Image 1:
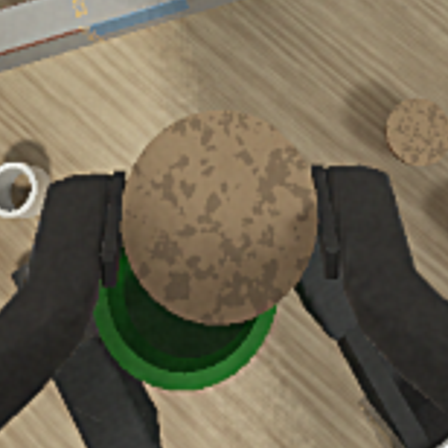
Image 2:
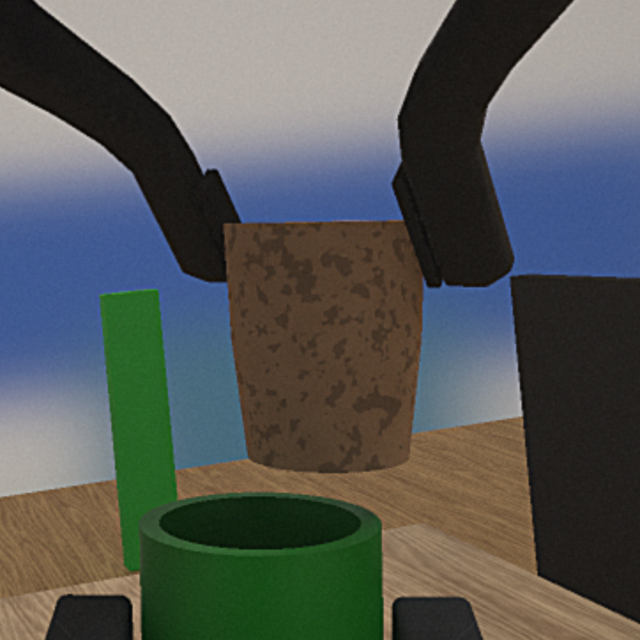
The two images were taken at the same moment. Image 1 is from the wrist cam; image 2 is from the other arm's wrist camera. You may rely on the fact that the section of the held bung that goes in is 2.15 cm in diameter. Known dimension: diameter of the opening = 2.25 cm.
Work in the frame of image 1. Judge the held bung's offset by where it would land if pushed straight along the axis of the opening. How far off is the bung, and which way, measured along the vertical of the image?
7.3 mm toward the top
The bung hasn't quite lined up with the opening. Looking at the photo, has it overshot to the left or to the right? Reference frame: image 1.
It has overshot to the right.
